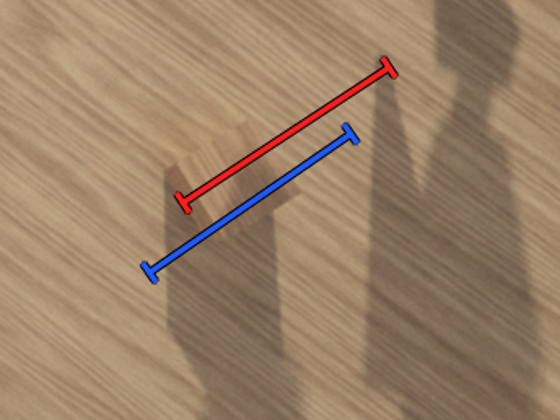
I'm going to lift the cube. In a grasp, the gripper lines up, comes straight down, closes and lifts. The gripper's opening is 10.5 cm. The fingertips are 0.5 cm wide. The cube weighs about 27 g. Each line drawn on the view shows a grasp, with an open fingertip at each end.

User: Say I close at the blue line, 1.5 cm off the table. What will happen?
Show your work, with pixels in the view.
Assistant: Open fingertips: (149, 272) and (350, 134)
Way in: clear.
The fingers overlap it by 2.0 cm from their tips.
Width at the pads: 3.5 cm
Once gripped, the pads press on it head-on.
Weight: about 27 g
Center of mass: (227, 181), 1.3 cm horizontally from the middle of where it's gripped
The pads can hold that.
Answer: It's held firmly, and lifts cleanly.
